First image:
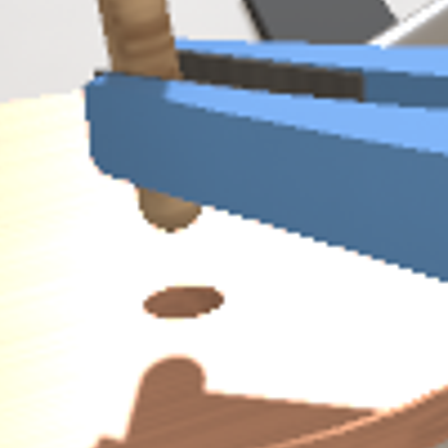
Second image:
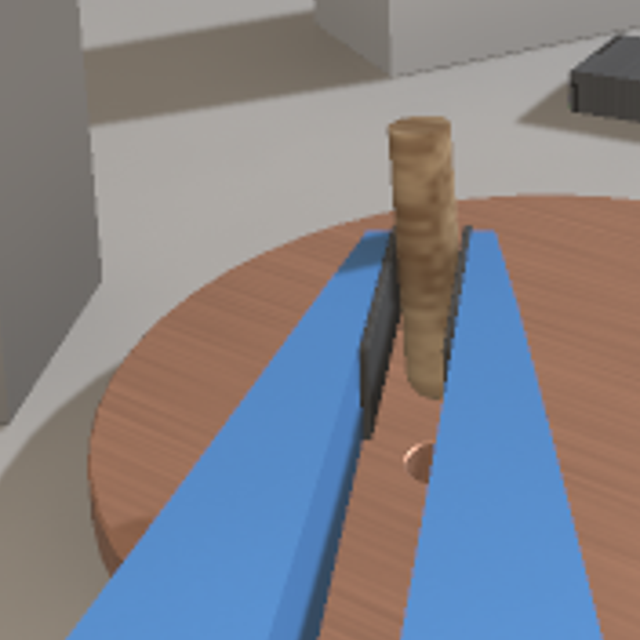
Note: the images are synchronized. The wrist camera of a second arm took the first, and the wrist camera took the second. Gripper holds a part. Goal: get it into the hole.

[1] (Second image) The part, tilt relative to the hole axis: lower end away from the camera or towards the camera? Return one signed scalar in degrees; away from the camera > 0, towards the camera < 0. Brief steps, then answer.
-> If it were straight, the part would be seen about 58° from end-on
It's seen about 62° from end-on
Its upper end leans 62 - 58 = 4° away from the camera, so its lower end points towards the camera
Answer: -4
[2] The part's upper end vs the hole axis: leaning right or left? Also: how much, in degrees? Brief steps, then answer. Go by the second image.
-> Lower end at [438, 395]
30 mm back along its center line: [420, 143]
If it were straight, that would be at [431, 150]
The difference has a component of 11.2 px left
At about 9.14 px/mm, that's 11.2 / 9.14 = 1.2 mm
Its upper end leans asin(1.2 / 30) = 2° that way, so its lower end points right
Answer: Left, 2 degrees
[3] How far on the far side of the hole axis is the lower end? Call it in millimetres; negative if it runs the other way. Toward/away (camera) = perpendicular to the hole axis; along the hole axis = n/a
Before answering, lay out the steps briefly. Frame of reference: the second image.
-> The second image: lower end at [438, 395], hole at [442, 460]
The first image: lower end at [176, 228], hole at [183, 301]
Let g be the gap along the axis, d the offset away from the second image's camera, and s the offset to the right in the second image
s ≈ -0.3 mm
In the second image it looks 7.1 mm out along the axis: 0.83 g + 0.56 d = 7.1
In the first image it looks 0.0 mm across the axis (right is positive): -0.86 d + 0.51 s = 0.0
Solving: g = 8.7 mm, d = -0.2 mm
Answer: -0.2
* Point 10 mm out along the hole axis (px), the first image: [175, 216]
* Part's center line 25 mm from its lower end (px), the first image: [133, 6]
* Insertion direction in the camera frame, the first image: [0.07, 0.93, 0.36]
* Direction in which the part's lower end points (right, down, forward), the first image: [0.16, 0.92, 0.36]
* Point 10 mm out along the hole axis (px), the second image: [440, 383]
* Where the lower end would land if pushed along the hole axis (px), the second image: [439, 462]
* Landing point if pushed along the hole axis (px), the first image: [183, 302]
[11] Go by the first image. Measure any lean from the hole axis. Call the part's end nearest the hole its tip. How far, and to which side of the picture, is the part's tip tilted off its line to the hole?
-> 5° to the right
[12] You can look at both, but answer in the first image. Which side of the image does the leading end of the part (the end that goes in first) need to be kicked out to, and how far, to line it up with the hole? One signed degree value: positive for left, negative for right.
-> 5°
